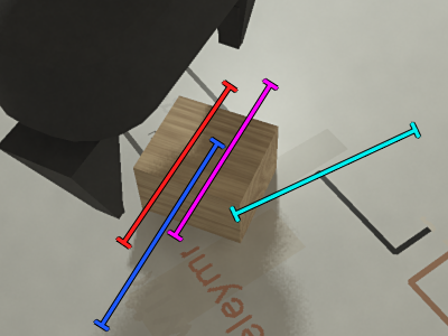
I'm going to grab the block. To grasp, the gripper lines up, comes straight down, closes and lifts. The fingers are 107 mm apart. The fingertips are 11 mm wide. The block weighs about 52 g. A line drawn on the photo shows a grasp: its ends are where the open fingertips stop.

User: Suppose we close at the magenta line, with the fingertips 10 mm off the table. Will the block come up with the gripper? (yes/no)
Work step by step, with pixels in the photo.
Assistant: Open fingertips: [175, 235] and [270, 84]
Way in: clear.
The fingers overlap it by 24 mm from their tips.
Width at the pads: 48 mm
Once gripped, the pads press on it head-on.
Weight: about 52 g
Center of mass: [209, 168], 1 mm horizontally from the middle of where it's gripped
The pads can hold that.
Answer: yes
